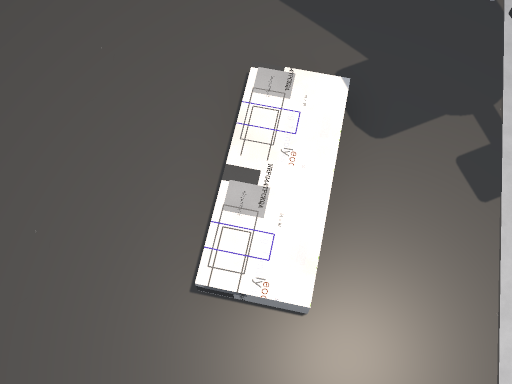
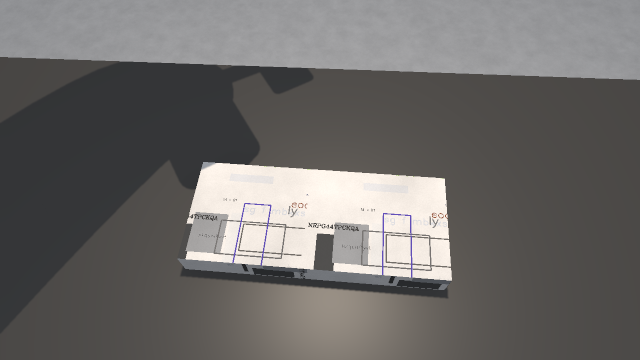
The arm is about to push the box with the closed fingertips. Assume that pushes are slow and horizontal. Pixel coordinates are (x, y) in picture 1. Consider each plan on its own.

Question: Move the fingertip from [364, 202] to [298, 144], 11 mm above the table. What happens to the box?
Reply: It slides, and turns counterclockwise by about 25° (seen from above).

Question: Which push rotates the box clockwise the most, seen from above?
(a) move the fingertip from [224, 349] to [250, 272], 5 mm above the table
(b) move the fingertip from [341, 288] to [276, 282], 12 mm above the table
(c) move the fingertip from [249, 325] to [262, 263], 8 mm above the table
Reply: (b)

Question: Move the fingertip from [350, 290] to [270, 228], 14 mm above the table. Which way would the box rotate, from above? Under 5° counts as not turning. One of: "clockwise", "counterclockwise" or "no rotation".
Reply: clockwise
